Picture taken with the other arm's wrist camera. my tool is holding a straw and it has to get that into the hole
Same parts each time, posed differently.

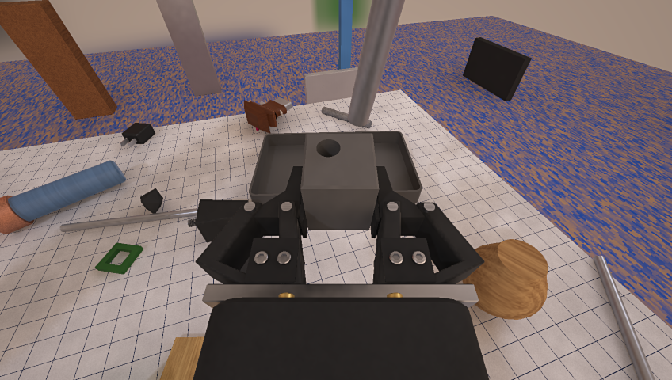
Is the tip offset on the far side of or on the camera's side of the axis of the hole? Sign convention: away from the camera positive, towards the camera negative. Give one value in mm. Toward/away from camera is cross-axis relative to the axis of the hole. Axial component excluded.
6.5
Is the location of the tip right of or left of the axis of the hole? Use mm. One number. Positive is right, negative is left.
11.6
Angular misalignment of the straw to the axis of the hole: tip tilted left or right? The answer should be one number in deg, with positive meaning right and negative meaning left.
-7.3
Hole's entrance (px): (328, 147)
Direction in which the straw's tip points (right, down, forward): [-0.13, 0.53, 0.84]

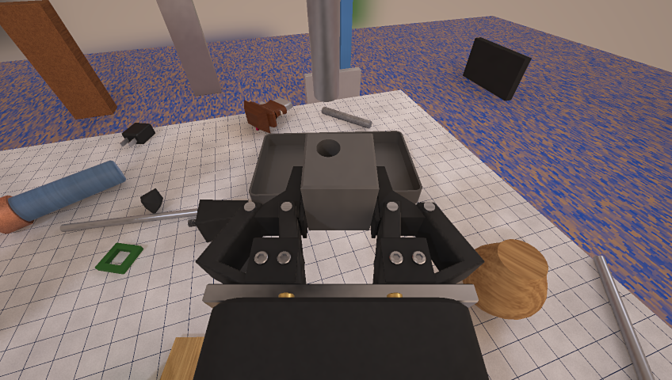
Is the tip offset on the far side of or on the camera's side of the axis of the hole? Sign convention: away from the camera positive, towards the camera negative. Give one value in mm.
0.0
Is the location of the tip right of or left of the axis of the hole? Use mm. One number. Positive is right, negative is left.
0.0
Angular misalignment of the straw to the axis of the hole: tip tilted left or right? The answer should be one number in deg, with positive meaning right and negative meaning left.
0.0
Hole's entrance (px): (328, 147)
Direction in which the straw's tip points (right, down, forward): [0.00, 0.57, 0.82]

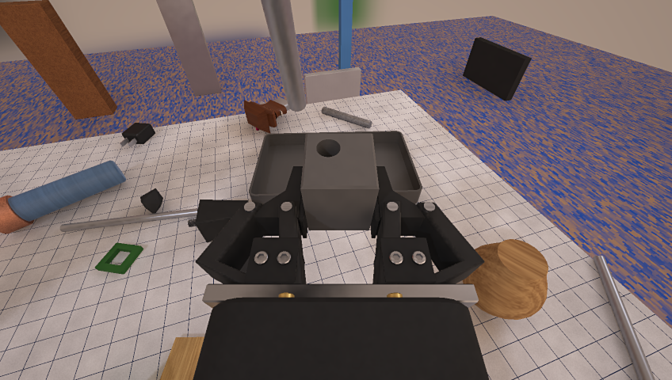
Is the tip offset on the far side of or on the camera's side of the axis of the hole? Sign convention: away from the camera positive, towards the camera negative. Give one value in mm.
27.5
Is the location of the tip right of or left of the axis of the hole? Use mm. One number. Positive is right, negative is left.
-11.6
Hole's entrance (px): (328, 147)
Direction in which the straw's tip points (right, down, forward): [-0.01, 0.32, 0.95]

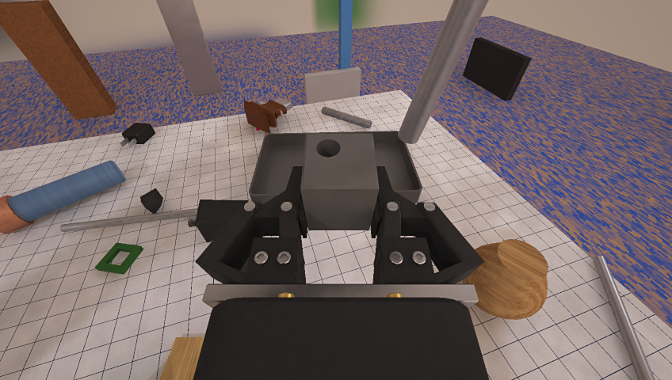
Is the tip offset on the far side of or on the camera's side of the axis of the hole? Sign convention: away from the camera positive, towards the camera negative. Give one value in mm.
6.4
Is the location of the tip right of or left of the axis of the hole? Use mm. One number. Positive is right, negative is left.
31.3
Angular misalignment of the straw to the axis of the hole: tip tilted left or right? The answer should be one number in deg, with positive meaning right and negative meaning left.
-7.7
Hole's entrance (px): (328, 147)
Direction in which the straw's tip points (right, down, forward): [-0.15, 0.63, 0.76]

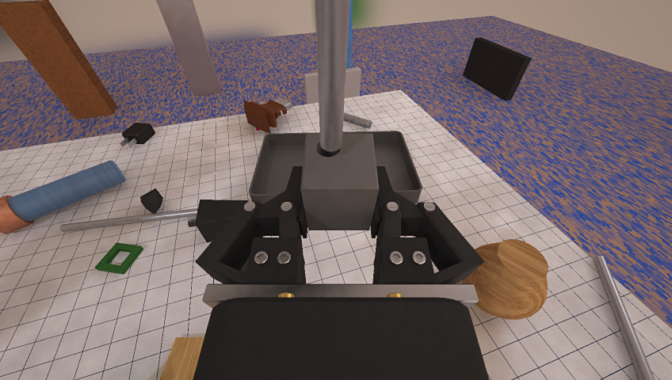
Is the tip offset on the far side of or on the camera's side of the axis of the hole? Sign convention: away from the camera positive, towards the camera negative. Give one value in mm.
-4.1
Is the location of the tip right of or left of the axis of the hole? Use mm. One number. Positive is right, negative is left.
1.2
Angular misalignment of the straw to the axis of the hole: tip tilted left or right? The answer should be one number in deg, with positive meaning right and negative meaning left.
-1.3
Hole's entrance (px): (328, 147)
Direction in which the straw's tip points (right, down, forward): [-0.02, 0.60, 0.80]
